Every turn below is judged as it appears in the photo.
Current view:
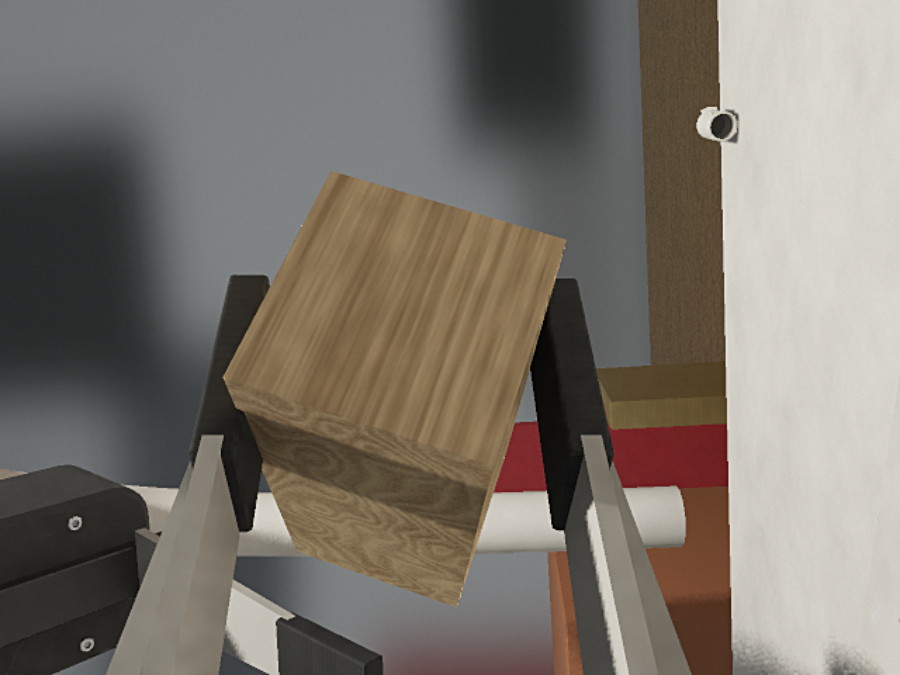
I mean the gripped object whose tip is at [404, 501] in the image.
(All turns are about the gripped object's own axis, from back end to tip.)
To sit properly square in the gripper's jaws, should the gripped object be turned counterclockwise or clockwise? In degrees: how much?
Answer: 19° counterclockwise
